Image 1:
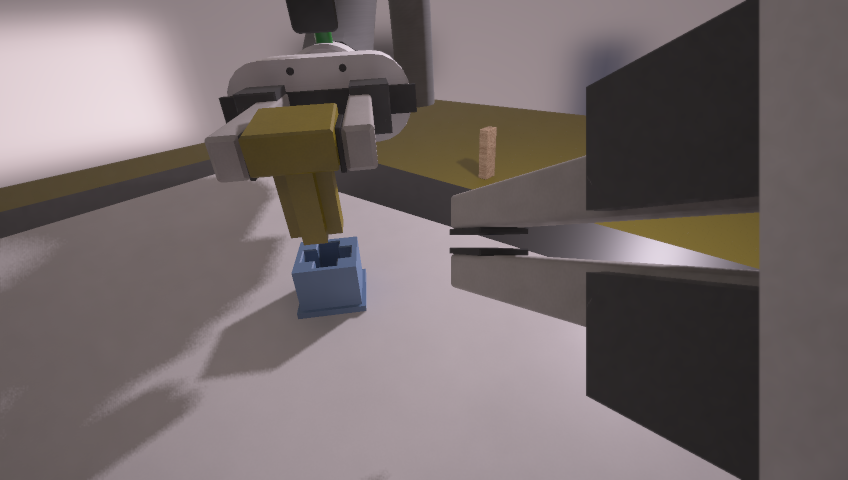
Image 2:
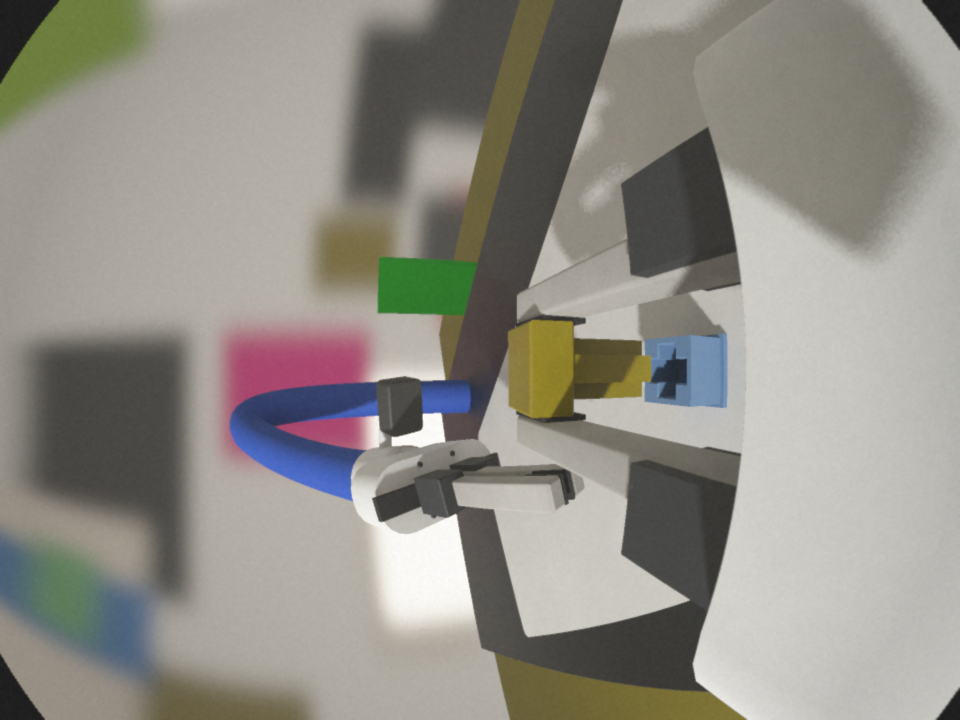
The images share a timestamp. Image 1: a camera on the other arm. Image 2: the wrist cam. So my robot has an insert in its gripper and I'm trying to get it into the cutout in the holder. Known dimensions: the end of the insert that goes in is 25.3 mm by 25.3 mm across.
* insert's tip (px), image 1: (318, 229)
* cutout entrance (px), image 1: (326, 253)
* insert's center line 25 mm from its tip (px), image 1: (307, 185)
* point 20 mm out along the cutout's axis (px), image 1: (319, 220)
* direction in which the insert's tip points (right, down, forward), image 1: [0.03, 0.80, 0.60]
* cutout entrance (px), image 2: (666, 370)
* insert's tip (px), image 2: (635, 368)
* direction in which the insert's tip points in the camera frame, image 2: [0.98, 0.00, 0.18]
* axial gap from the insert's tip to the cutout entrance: 17.0 mm
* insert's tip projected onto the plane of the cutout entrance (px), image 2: (660, 368)
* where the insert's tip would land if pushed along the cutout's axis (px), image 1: (323, 257)
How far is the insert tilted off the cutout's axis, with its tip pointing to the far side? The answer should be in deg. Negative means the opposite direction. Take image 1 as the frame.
+7
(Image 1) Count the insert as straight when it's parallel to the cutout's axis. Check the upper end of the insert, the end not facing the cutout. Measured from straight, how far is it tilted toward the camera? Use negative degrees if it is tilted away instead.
7°
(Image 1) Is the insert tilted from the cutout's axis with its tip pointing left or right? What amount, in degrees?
1 degree right
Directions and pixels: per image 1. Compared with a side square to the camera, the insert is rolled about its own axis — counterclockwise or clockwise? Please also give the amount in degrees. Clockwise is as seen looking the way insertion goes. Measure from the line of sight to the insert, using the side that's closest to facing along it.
12 degrees clockwise
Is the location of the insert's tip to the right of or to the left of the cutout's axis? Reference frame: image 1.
left
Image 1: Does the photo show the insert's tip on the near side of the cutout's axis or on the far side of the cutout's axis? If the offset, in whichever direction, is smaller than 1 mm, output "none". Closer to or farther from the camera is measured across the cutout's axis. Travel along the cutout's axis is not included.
near side
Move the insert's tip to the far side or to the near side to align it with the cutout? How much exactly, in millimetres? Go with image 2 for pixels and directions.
4.1 mm to the near side
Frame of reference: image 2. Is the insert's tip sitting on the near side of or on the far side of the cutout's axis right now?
far side
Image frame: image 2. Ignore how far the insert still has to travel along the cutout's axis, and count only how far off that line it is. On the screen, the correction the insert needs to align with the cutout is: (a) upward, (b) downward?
(b) downward
